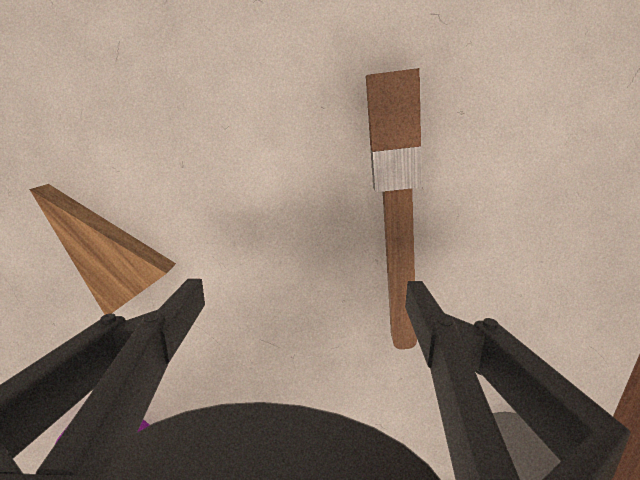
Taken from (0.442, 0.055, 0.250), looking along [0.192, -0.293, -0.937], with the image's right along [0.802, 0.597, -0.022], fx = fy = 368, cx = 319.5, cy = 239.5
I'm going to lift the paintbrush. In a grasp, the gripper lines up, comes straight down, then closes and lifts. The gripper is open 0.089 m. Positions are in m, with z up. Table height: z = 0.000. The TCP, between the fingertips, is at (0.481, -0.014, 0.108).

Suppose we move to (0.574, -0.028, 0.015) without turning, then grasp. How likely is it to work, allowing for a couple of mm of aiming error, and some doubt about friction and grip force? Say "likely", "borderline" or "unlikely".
unlikely

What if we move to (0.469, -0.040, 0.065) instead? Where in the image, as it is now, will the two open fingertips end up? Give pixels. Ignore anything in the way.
(187, 277) and (344, 279)

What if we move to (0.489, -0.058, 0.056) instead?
(205, 309) and (350, 311)
